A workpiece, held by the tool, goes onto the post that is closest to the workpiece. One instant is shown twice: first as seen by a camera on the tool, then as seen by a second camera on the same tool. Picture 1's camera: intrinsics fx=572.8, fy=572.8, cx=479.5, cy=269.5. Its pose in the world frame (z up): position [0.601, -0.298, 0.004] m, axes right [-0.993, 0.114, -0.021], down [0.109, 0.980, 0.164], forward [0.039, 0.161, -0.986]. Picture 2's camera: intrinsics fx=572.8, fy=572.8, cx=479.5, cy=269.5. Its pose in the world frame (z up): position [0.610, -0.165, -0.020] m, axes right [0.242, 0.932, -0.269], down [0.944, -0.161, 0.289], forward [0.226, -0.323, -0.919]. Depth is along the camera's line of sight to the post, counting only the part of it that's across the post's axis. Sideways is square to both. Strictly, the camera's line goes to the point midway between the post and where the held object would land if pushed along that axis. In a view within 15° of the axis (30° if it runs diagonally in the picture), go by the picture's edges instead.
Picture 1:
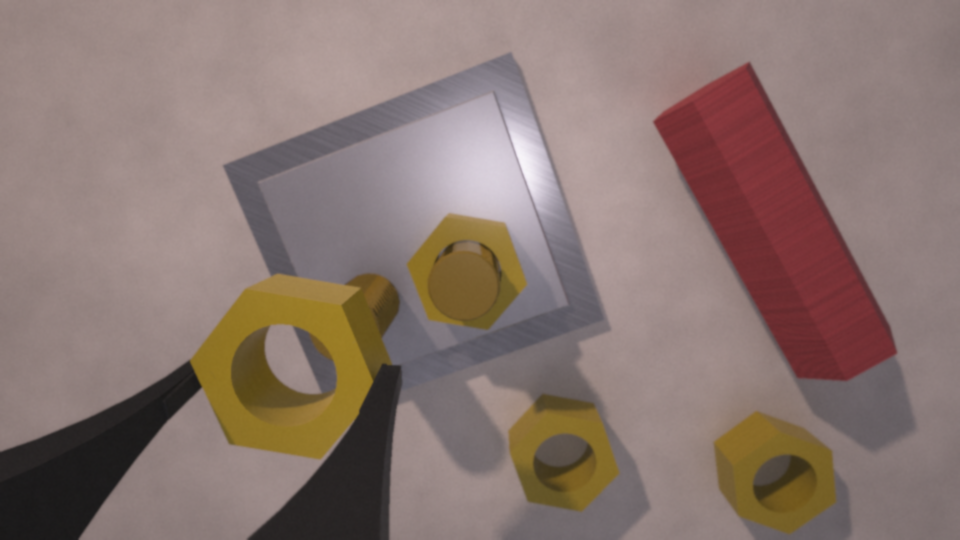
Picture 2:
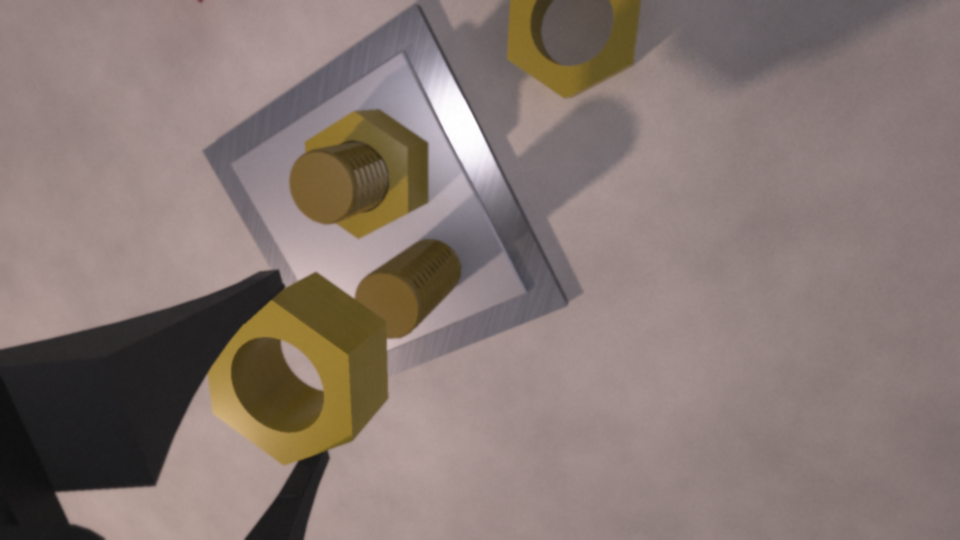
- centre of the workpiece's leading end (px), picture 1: [311, 349]
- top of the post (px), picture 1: [343, 330]
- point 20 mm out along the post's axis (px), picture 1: [325, 348]
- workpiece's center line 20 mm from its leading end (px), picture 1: [284, 375]
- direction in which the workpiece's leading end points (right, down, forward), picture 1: [0.02, -0.16, 0.99]
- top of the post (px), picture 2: [386, 306]
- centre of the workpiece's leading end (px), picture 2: [321, 349]
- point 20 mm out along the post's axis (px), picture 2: [357, 330]
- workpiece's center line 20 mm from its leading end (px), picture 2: [277, 385]
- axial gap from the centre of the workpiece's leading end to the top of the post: 33.2 mm
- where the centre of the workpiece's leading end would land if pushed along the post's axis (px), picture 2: [375, 306]
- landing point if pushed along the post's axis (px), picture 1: [342, 319]

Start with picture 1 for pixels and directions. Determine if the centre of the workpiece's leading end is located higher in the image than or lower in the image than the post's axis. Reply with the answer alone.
higher
